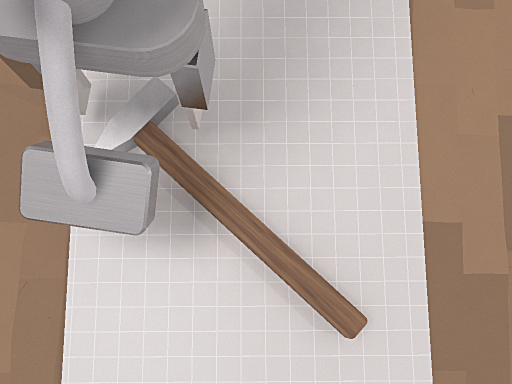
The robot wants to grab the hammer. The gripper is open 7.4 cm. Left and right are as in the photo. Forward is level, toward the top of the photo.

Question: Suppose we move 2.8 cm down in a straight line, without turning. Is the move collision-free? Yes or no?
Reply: No
